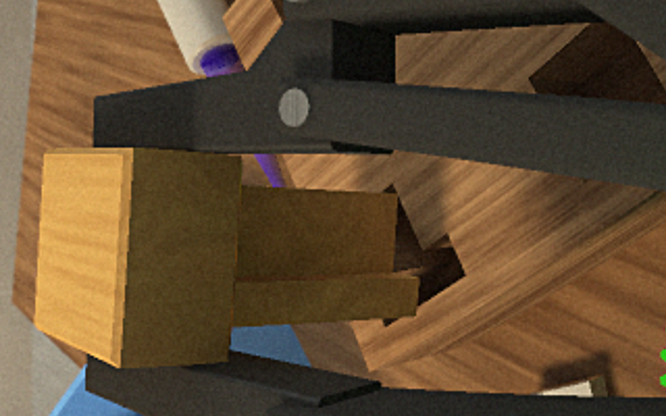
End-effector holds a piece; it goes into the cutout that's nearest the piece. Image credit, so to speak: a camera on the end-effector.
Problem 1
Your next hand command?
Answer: Tilt the piece's back end 5° toward the bottom of the picture and 3° toward the viewer, pivoting on its tip. Turn it 32° anticlockwise, as seen from its back end. Then guide it straight in.
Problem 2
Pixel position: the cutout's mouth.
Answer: (400, 248)
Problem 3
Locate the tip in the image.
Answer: (383, 250)
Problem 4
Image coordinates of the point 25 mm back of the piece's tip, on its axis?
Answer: (277, 250)
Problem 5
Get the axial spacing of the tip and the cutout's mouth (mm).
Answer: 5
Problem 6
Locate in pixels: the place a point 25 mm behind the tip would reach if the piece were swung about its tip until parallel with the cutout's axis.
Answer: (282, 264)
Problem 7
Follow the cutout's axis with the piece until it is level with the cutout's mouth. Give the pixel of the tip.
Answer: (400, 248)
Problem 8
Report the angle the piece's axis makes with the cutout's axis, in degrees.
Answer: 6
